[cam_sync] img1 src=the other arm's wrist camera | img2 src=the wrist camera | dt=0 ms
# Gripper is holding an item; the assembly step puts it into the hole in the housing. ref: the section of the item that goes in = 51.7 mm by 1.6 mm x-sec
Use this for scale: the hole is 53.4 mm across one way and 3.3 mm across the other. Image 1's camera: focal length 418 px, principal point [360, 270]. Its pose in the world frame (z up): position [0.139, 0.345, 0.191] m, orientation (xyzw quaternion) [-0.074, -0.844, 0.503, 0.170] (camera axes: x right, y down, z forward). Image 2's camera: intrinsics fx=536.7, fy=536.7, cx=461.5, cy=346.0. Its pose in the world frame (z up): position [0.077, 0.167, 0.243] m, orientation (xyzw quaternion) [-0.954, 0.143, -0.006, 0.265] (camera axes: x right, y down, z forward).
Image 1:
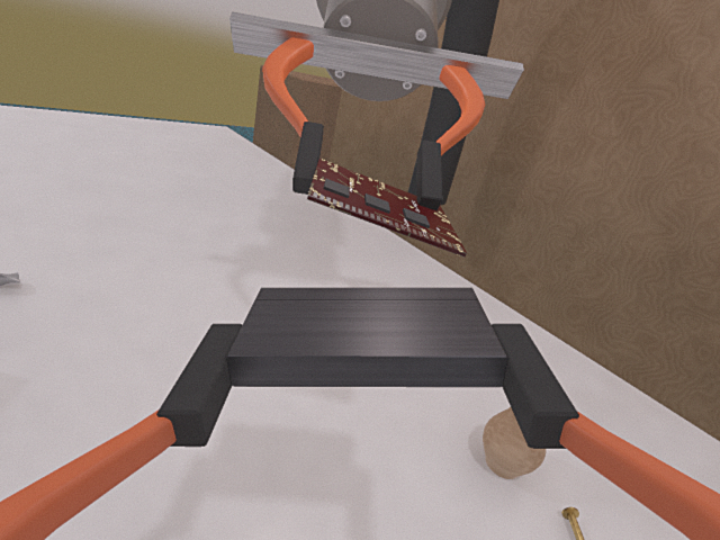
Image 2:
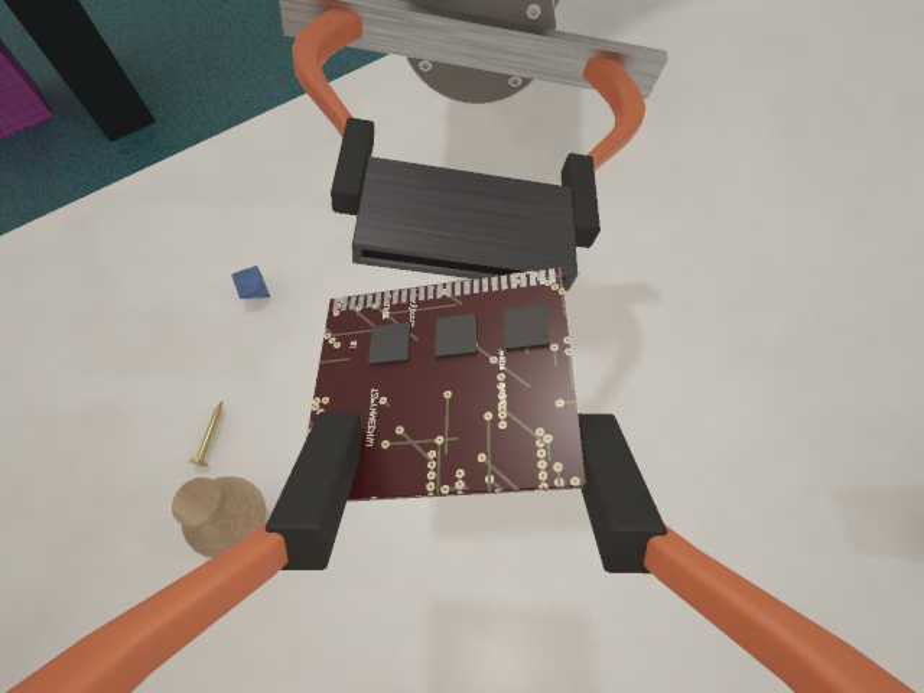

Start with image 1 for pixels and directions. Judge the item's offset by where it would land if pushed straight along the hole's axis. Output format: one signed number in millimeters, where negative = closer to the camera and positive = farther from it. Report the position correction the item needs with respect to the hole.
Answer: 14.8
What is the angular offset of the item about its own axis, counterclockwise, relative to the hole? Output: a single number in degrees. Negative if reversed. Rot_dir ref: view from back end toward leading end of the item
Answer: 22.0
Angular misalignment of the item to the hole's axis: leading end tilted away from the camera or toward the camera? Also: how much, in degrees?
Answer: away, 2.9°
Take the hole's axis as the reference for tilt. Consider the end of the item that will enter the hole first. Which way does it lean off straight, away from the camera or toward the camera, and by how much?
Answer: Away from the camera, 2.9°
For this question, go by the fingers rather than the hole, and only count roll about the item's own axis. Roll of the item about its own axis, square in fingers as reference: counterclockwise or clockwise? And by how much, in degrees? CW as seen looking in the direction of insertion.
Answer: counterclockwise, 12.8°
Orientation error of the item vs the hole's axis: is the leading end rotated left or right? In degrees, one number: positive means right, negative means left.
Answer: 1.4
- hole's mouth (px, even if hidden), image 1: [366, 300]
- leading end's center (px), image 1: [389, 227]
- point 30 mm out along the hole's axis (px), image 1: [366, 257]
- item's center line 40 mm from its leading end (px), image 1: [381, 188]
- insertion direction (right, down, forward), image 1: [-0.01, 0.42, -0.91]
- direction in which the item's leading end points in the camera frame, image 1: [0.02, 0.47, -0.89]
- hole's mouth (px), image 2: [465, 268]
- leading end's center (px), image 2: [441, 285]
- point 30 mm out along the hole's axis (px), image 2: [460, 371]
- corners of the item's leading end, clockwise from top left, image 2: [332, 297], [558, 266], [558, 271], [335, 301]
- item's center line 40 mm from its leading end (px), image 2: [435, 462]
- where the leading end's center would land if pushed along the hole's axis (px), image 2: [446, 225]
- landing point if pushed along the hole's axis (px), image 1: [393, 249]
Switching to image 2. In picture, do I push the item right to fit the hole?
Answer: Yes
